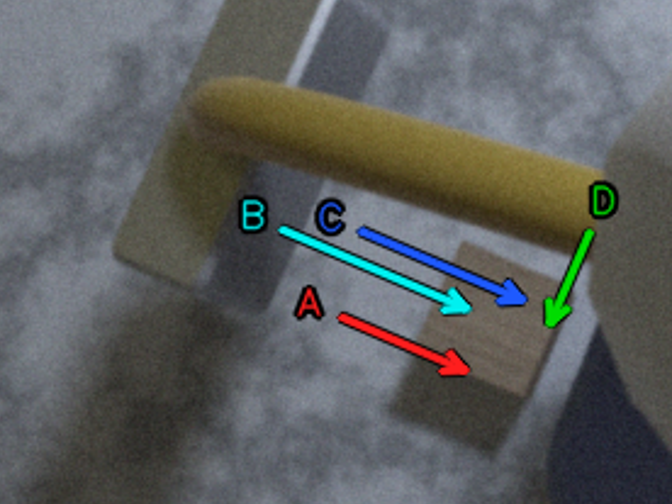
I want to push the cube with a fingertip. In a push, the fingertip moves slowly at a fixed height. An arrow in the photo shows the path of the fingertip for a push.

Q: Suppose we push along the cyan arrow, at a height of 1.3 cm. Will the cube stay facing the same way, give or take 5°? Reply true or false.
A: true
